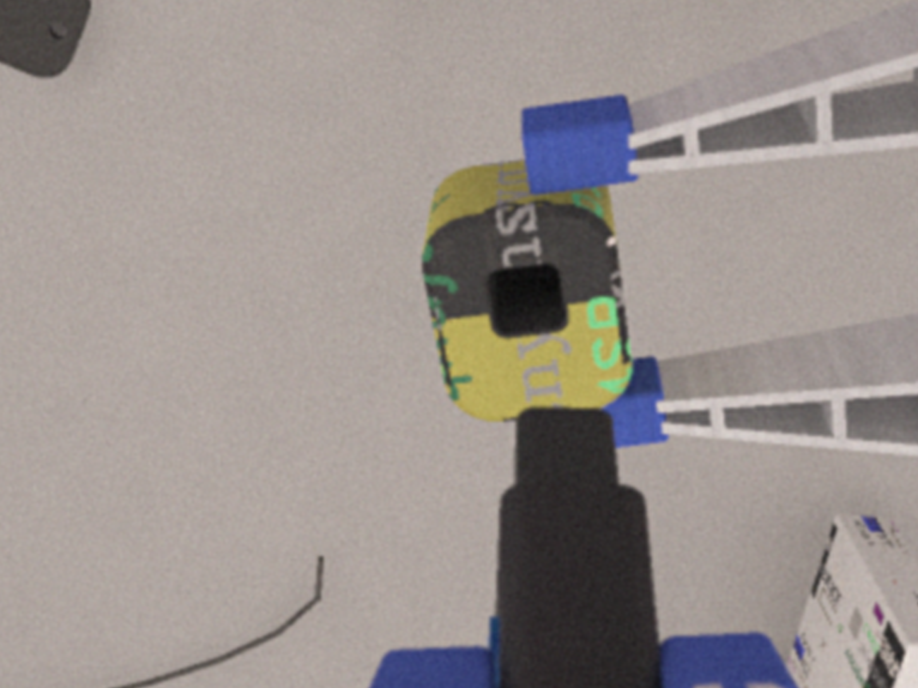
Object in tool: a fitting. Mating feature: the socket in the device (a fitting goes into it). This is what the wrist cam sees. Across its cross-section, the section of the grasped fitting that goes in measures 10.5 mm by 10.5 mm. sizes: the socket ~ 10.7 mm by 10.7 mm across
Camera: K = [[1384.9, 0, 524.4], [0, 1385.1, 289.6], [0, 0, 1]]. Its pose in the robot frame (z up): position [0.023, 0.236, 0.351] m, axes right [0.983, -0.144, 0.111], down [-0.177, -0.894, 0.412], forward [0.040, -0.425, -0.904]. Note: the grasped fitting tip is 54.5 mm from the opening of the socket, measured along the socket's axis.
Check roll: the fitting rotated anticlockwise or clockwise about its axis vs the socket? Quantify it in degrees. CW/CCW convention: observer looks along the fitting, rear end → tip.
10 degrees clockwise
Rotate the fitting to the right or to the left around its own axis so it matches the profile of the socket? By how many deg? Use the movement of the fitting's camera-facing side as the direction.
10 degrees left
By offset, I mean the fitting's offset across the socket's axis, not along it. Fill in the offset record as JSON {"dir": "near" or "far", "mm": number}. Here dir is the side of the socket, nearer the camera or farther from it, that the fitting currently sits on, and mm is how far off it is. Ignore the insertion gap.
{"dir": "near", "mm": 10}
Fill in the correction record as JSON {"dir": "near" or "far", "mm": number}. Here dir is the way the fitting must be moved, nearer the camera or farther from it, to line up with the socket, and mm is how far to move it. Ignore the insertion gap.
{"dir": "far", "mm": 10}
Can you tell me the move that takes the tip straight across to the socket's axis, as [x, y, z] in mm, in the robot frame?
[-5.5, -9.6, -0.8]
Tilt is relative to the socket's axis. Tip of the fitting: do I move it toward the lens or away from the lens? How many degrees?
Away from the lens, 5°
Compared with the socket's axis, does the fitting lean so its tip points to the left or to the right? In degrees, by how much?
1 degree left
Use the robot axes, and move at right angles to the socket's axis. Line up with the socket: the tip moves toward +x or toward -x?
-x
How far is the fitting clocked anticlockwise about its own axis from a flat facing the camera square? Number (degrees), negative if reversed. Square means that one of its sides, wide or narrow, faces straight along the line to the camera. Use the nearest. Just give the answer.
-5
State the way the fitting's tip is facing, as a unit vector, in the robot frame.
[0.12, 0.11, -0.99]
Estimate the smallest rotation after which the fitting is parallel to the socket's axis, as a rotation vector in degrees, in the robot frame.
[-5, 0, -1]
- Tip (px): (562, 443)
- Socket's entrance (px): (526, 300)
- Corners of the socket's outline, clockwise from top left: (485, 273), (558, 263), (567, 328), (496, 336)
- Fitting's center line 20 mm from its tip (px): (569, 571)
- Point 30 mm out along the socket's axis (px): (526, 406)
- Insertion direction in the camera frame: [0.00, -0.45, 0.89]
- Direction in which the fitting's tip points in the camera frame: [-0.01, -0.53, 0.85]
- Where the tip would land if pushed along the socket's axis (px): (555, 237)
